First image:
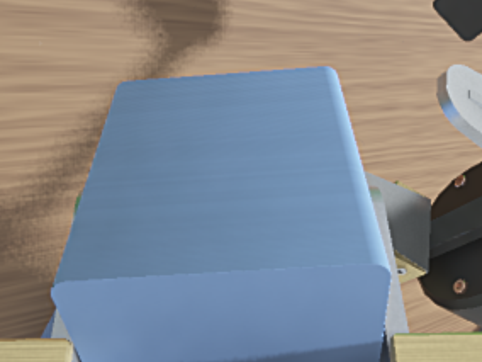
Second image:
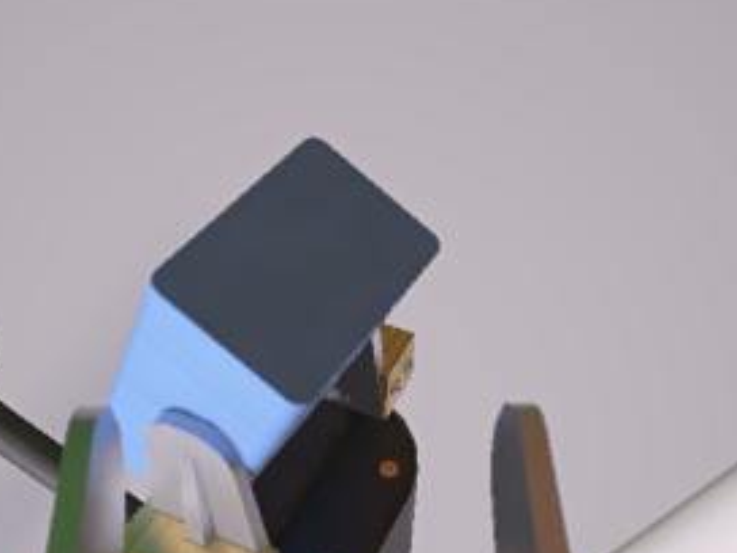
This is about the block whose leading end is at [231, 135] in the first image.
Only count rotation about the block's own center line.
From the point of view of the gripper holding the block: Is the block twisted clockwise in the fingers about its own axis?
no
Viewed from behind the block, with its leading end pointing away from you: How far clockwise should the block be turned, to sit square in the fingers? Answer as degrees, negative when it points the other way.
5.0
